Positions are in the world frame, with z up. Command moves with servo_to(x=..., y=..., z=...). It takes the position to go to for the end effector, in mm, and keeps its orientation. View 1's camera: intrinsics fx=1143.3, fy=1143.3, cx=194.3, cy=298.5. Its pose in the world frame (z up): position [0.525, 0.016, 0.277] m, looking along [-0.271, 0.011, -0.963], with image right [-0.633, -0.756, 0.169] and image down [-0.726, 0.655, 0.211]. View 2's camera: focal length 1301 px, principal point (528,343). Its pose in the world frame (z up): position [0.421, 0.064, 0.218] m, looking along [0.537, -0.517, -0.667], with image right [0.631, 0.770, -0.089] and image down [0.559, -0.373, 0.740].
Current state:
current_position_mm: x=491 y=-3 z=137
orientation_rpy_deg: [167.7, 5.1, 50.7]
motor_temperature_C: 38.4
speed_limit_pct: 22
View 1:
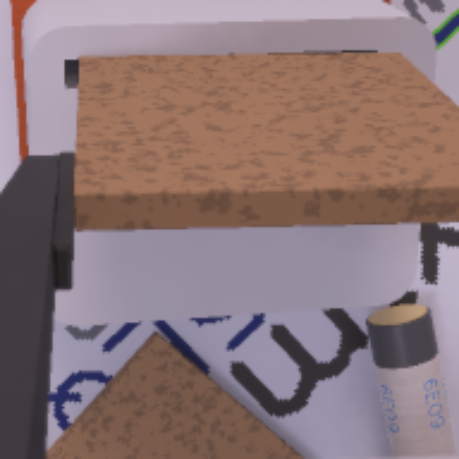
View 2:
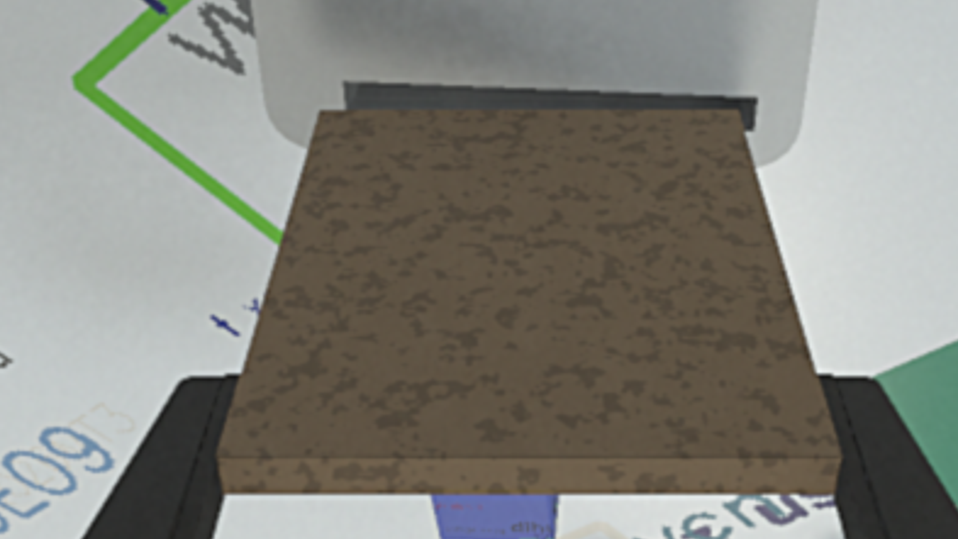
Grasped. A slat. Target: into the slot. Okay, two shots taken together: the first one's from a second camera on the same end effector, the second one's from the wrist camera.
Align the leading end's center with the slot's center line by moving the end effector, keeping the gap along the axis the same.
servo_to(x=492, y=-1, z=137)
